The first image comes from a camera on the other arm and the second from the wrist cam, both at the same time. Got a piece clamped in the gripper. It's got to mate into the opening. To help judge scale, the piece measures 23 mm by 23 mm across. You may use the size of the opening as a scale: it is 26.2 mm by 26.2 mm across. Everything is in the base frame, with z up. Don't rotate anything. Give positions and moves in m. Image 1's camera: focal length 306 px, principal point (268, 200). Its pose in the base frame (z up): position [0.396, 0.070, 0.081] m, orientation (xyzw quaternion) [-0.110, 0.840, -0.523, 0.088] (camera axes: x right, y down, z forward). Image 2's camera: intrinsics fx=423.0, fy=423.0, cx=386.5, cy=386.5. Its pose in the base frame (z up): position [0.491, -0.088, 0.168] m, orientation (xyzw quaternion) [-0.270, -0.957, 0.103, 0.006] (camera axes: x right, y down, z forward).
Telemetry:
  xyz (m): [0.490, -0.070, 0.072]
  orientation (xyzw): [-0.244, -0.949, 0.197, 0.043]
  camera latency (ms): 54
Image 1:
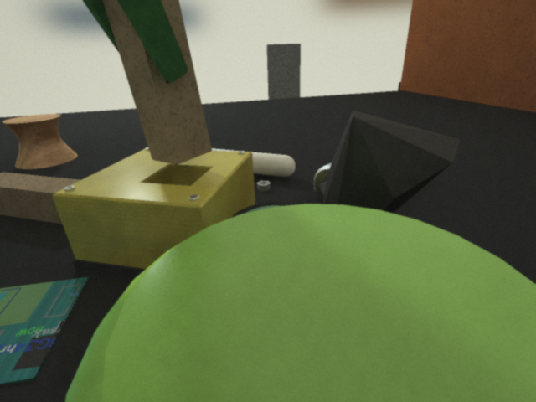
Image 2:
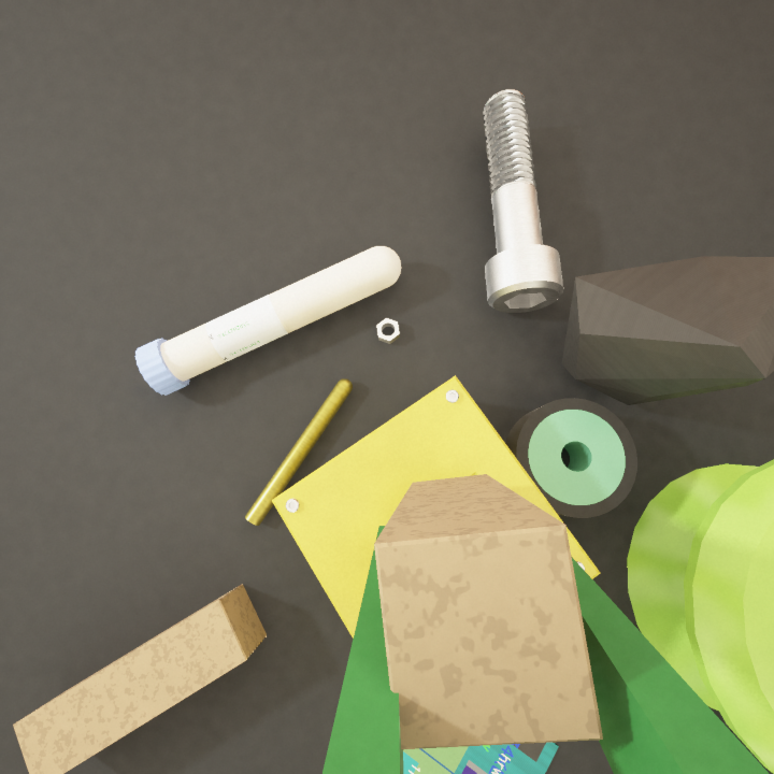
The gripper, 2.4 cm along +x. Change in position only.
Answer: [0.024, 0.000, 0.000]

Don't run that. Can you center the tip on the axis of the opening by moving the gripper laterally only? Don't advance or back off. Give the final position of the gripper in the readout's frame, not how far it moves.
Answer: [0.489, -0.063, 0.072]
